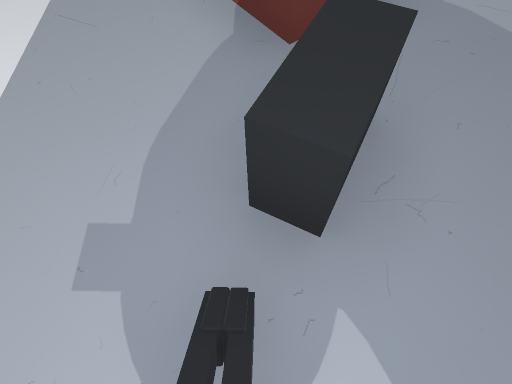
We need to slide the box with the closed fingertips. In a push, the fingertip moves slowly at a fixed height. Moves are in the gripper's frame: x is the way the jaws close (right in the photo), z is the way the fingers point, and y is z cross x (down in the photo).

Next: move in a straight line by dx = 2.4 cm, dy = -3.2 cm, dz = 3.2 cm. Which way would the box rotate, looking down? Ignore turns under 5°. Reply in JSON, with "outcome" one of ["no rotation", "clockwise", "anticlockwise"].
{"outcome": "no rotation"}
